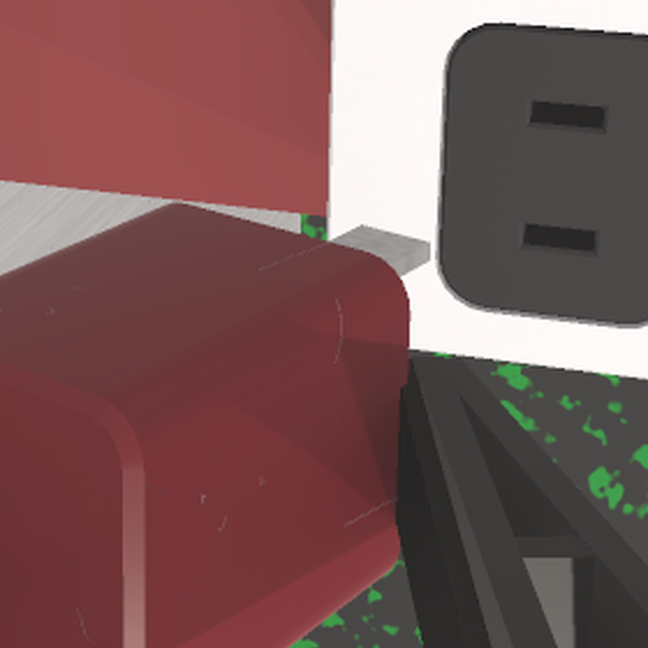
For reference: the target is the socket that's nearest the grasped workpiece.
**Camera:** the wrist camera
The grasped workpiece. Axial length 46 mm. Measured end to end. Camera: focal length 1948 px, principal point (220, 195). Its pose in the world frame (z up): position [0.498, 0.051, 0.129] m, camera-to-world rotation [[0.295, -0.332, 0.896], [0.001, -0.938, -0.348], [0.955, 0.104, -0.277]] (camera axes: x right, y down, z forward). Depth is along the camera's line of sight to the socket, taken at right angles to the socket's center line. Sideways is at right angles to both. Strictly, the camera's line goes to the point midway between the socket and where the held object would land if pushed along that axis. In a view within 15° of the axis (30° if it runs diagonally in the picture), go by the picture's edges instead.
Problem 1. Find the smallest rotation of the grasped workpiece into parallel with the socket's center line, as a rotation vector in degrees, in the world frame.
[0, 20, 1]
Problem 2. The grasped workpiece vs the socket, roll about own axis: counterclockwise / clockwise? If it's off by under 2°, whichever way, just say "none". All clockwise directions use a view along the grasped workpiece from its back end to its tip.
none
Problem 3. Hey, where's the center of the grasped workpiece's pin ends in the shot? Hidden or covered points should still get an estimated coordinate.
(394, 316)
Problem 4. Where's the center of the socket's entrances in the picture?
(562, 178)
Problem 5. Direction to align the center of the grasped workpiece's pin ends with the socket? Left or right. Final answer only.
Right
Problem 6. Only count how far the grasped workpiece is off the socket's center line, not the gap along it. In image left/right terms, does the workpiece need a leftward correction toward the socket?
No
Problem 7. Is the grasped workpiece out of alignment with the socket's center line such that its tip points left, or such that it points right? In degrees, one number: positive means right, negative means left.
19
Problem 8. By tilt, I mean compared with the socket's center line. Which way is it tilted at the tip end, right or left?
right
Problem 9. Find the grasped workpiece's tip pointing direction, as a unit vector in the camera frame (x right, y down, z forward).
[0.60, -0.26, 0.75]
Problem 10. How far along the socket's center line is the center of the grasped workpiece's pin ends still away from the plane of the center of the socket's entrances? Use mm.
42 mm
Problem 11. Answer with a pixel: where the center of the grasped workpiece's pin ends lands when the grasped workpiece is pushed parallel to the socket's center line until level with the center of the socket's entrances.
(487, 149)
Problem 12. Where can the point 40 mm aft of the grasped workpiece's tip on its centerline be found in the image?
(55, 513)
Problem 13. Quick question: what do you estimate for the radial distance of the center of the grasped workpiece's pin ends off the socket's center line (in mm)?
8 mm
